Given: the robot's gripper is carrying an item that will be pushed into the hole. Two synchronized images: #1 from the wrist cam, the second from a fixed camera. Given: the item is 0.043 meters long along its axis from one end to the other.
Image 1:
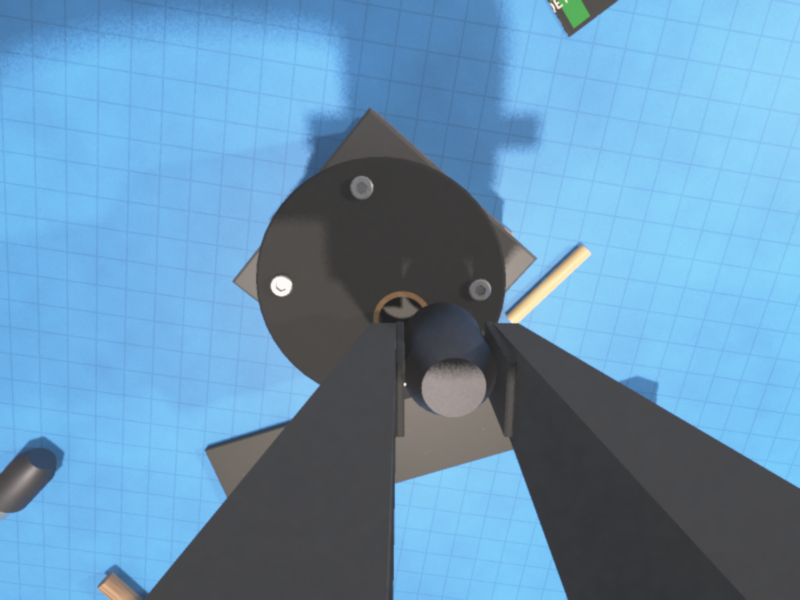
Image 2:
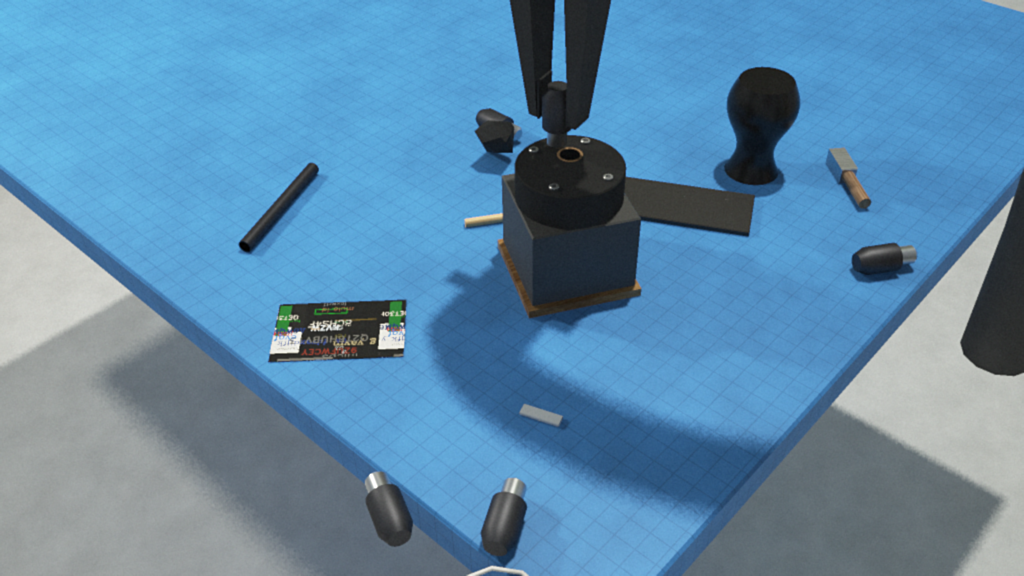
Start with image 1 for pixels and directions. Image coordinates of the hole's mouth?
(402, 319)

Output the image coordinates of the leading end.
(437, 323)

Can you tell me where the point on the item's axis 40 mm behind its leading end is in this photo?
(452, 381)

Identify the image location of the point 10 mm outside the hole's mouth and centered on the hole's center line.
(402, 330)

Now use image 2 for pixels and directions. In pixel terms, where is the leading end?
(556, 144)

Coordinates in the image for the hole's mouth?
(569, 154)

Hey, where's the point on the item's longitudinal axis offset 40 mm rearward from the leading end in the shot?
(558, 90)

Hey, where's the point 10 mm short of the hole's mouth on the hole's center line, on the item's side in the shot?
(570, 141)

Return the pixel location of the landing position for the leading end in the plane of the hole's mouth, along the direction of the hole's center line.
(556, 150)

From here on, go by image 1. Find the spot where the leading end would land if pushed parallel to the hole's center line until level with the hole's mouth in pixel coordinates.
(436, 319)

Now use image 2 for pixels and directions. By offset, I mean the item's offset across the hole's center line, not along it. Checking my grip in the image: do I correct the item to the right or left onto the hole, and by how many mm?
Right, 8.6 mm

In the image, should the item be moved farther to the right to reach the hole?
Yes

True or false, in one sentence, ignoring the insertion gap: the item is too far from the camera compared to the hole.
True, it is too far from the camera.

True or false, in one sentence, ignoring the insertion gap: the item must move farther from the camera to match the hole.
False, it must not move farther from the camera.

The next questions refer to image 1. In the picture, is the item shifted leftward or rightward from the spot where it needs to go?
It's shifted rightward.

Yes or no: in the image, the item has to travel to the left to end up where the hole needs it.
Yes
